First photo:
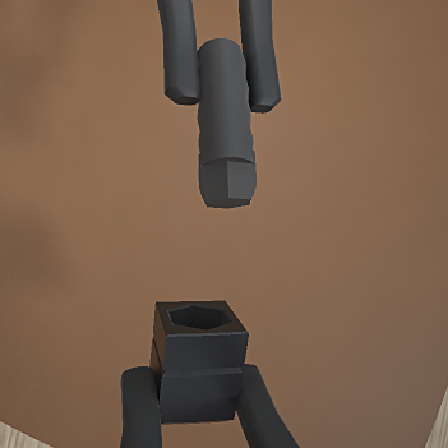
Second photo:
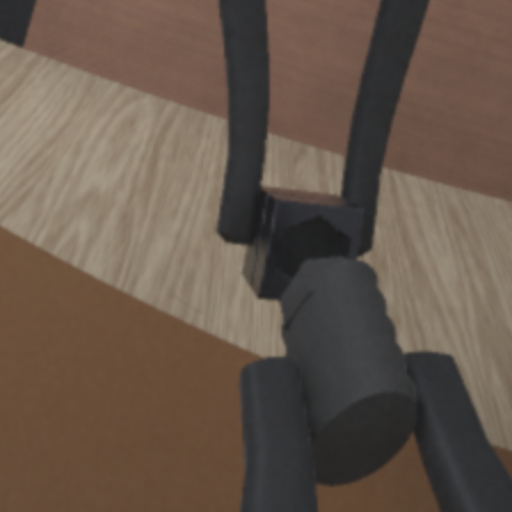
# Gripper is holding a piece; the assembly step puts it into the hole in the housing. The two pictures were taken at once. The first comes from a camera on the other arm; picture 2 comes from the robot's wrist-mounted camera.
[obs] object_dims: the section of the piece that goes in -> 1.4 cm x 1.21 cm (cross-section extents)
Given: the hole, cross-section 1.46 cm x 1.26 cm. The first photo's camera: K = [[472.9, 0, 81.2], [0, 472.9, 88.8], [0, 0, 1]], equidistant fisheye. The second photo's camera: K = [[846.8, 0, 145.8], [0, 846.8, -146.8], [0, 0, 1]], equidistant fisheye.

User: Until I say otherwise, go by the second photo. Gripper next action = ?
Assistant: Tilt the piece's back end 4° right and 21° toward the top of the picture, pivoting on its tip. Roll it 16° counterclockwise, as seen from its back end. Shift the piece 4.1 mm right and 0.8 mm toward the bottom of the picture. Then push it straight in.
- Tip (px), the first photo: (228, 203)
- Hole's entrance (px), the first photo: (199, 316)
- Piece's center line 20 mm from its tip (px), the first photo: (224, 116)
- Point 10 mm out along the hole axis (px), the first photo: (203, 273)
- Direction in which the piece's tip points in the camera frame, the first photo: [-0.06, 0.90, -0.44]
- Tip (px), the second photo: (323, 282)
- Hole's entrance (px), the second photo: (313, 254)
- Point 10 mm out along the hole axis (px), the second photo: (325, 265)
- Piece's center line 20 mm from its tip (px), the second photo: (342, 364)
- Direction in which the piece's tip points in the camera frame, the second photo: [0.05, -0.10, 0.99]
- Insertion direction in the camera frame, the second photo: [-0.03, 0.27, 0.96]
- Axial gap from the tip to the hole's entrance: 25.6 mm
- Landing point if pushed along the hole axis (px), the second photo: (291, 251)
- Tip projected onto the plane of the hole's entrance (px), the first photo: (217, 315)
